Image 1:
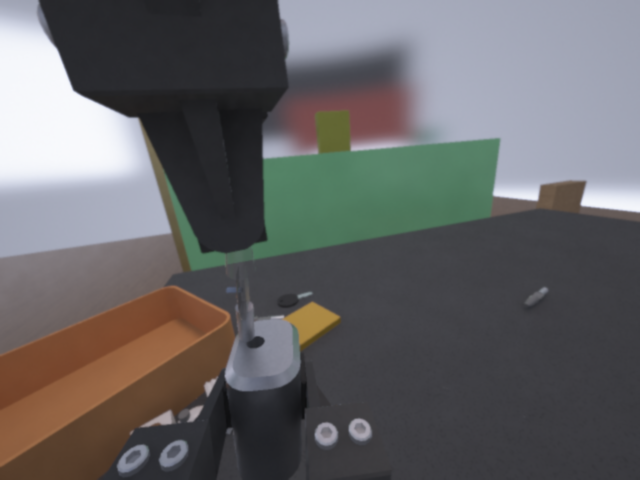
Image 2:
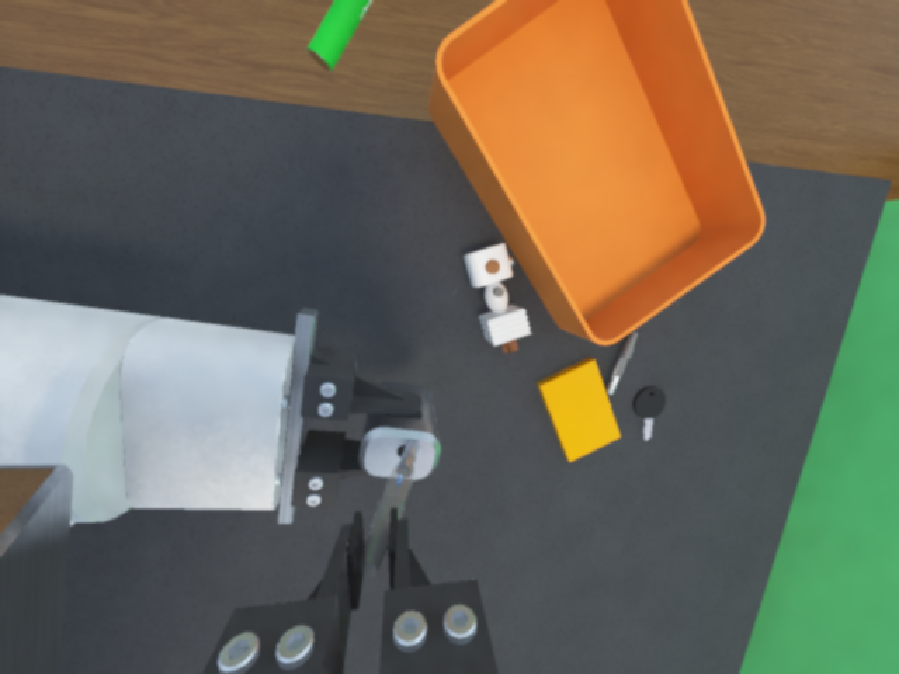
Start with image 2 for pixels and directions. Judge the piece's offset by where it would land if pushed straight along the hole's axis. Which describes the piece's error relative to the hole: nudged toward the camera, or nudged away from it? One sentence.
It's nudged toward the camera.
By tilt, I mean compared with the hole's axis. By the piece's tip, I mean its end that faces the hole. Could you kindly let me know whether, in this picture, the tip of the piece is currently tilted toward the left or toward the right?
The tip is tilted toward the right.
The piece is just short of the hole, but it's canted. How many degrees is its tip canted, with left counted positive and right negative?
-15°
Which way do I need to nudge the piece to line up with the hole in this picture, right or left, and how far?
Left, 3.3 mm
